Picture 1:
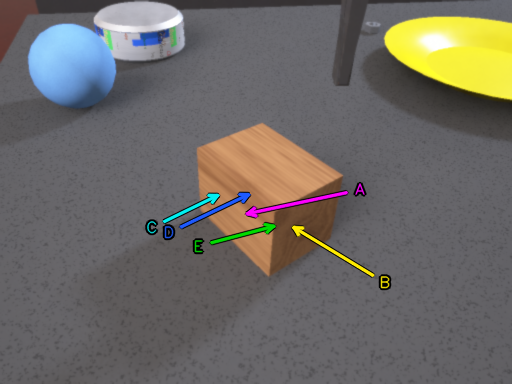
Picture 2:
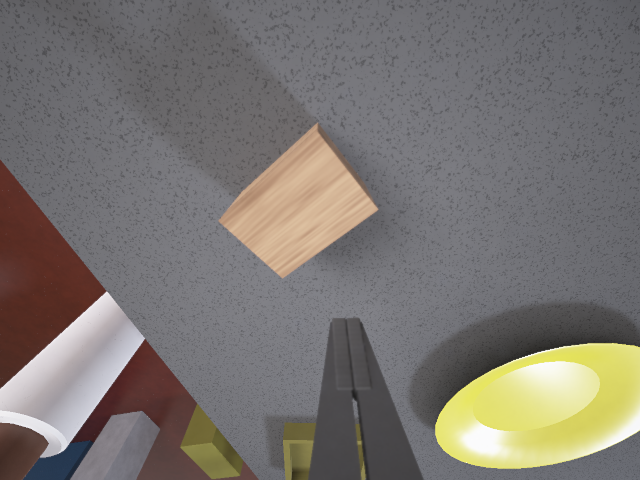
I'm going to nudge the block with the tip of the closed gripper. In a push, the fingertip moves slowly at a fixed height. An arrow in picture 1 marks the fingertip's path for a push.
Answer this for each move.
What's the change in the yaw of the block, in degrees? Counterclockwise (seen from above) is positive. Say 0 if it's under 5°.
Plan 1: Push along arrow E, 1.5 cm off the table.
26
